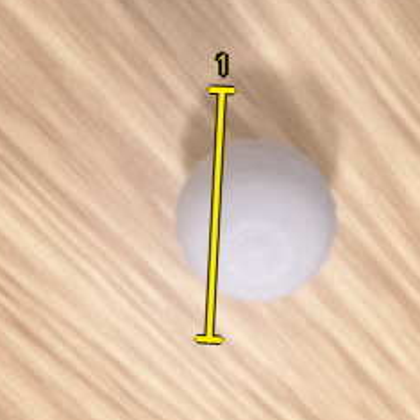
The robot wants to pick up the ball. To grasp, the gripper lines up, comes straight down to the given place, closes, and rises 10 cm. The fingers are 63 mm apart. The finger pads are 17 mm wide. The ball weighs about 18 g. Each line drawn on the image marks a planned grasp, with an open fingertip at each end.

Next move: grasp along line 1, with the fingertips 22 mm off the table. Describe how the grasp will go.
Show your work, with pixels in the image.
Open fingertips: [209, 339] and [222, 90]
Way in: clear.
The fingers overlap it by 16 mm from their tips.
Width at the pads: 37 mm
Once gripped, the pads press on it about 15° from head-on.
Weight: about 18 g
Center of mass: [256, 221], 10 mm horizontally from the middle of where it's gripped
The pads can hold that.
Answer: It's held firmly, and lifts cleanly.
